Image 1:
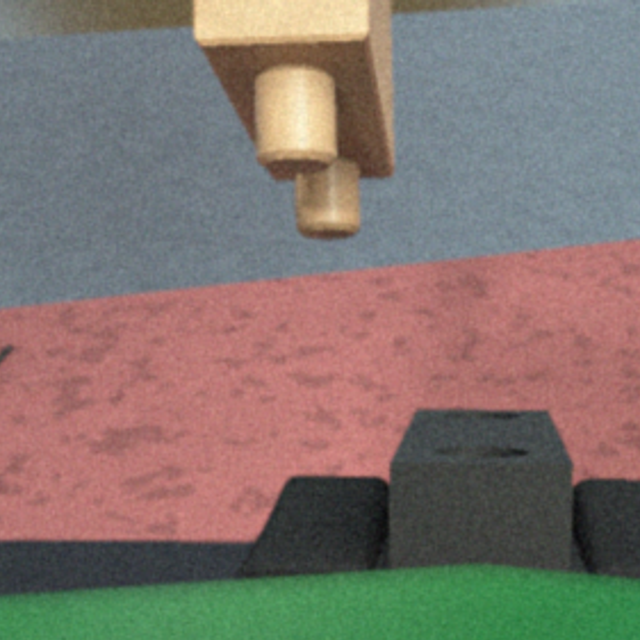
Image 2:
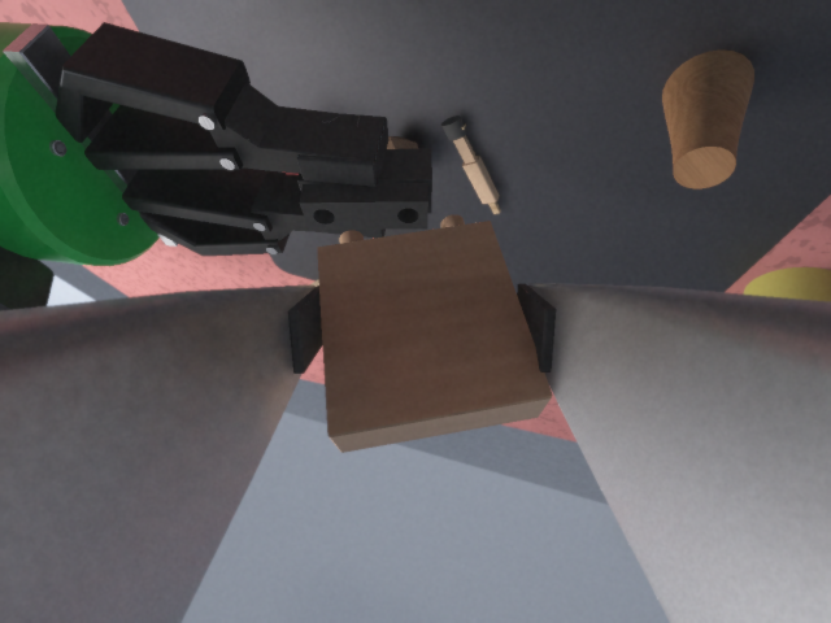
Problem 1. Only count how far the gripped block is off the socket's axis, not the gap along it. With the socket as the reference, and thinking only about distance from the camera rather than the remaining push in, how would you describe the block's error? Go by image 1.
Further from the camera than the target
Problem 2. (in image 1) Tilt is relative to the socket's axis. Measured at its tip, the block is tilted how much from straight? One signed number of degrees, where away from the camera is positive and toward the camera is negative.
-10°
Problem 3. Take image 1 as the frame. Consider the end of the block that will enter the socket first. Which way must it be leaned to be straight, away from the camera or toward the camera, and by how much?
Away from the camera, 10°
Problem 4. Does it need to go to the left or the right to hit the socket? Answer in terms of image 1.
right
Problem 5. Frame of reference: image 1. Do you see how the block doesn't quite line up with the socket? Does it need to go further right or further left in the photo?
It needs to go further right.
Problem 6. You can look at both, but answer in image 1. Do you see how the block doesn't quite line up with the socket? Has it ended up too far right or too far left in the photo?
It's ended up too far left.
